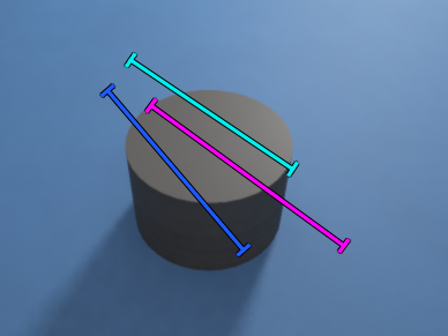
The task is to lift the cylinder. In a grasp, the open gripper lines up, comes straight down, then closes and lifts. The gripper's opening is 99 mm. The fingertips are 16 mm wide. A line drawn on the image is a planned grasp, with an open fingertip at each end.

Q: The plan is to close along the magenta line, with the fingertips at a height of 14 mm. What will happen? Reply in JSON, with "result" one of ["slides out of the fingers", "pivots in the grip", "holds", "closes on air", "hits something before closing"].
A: {"result": "holds"}
